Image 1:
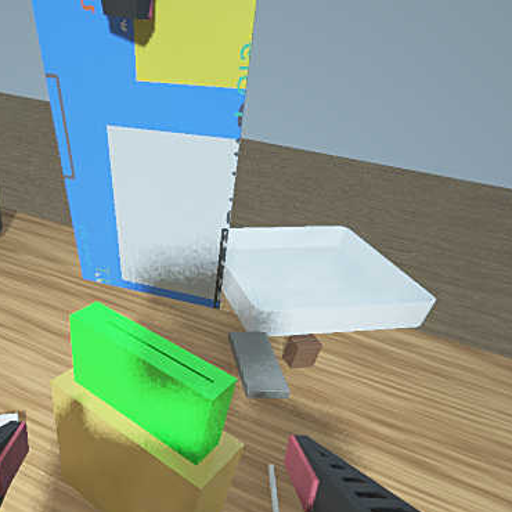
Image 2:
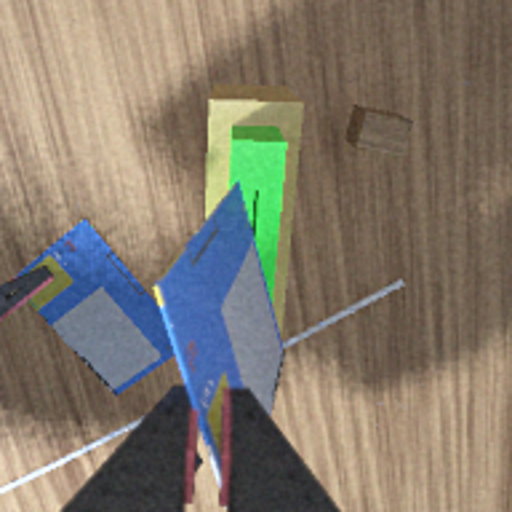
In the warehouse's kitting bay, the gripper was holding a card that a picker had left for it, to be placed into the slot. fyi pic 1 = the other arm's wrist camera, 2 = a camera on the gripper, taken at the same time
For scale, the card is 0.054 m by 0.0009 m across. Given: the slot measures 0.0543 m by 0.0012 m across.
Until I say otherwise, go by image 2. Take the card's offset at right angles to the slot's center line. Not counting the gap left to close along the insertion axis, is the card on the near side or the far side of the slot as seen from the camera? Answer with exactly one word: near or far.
near

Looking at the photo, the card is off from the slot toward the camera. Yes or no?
Yes

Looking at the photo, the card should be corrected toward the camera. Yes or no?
No

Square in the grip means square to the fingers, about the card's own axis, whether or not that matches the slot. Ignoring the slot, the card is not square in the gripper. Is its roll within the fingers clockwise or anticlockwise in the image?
Anticlockwise

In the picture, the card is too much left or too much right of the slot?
Too much right

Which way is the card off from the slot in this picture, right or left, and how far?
Right, 3.5 mm

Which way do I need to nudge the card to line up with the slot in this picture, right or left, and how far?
Left, 3.5 mm

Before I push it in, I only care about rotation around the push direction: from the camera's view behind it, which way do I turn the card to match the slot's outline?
Clockwise

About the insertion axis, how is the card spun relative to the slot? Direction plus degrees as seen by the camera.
CCW 19°

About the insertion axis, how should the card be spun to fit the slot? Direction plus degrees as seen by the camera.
CW 19°

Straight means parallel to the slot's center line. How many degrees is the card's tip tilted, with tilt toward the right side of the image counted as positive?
10°

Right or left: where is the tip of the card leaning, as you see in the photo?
right
